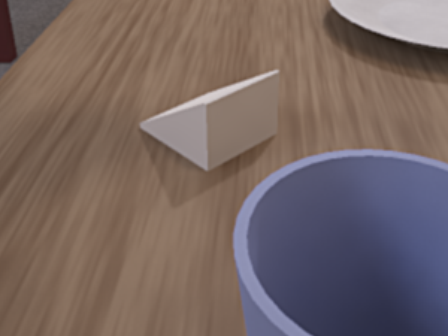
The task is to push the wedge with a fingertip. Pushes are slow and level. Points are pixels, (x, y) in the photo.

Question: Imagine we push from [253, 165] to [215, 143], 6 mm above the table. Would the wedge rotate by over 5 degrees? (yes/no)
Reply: yes
